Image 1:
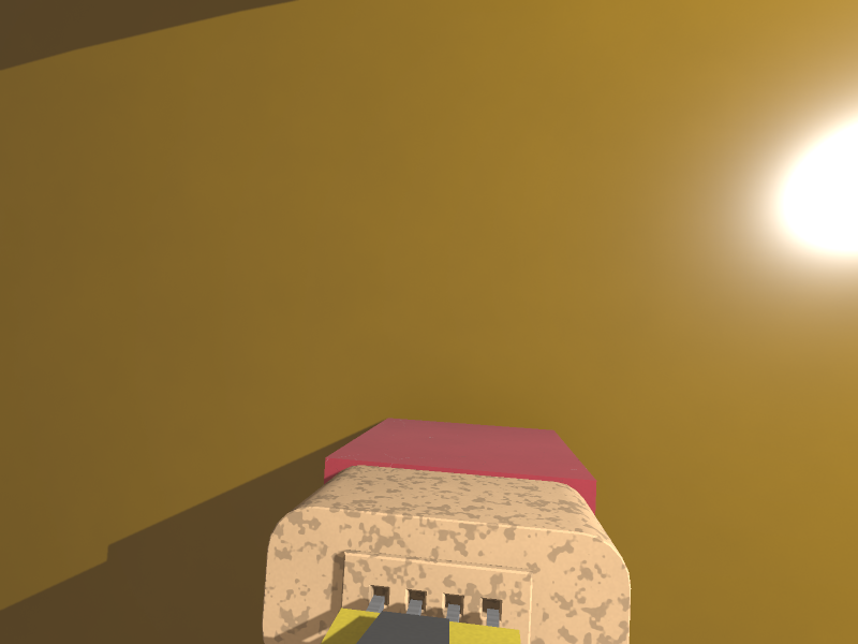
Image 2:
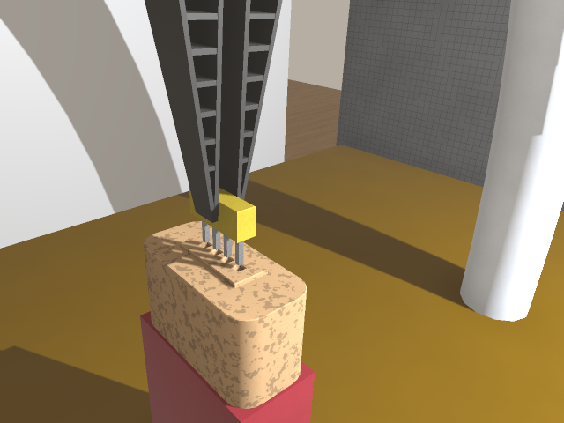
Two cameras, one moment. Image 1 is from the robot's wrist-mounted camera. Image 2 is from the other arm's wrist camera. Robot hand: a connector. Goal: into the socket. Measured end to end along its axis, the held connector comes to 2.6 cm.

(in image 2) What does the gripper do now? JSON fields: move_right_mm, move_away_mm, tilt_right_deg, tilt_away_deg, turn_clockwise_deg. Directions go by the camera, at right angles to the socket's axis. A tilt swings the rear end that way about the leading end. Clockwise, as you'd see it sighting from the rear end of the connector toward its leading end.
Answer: {"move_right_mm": -0.2, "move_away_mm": 0.3, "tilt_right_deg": 0, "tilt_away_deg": 0, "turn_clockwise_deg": 0}
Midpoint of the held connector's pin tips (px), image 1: [434, 608]
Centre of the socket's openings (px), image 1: [434, 603]
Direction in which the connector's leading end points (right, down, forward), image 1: [0.12, 0.06, 0.99]
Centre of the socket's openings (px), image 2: [221, 255]
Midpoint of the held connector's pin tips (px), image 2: [222, 251]
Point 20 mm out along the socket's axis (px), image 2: [221, 213]
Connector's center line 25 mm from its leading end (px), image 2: [221, 197]
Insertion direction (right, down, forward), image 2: [-0.04, 0.90, 0.44]
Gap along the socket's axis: 2 mm
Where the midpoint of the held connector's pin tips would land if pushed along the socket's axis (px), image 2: [222, 256]
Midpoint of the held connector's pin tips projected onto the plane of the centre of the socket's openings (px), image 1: [435, 603]
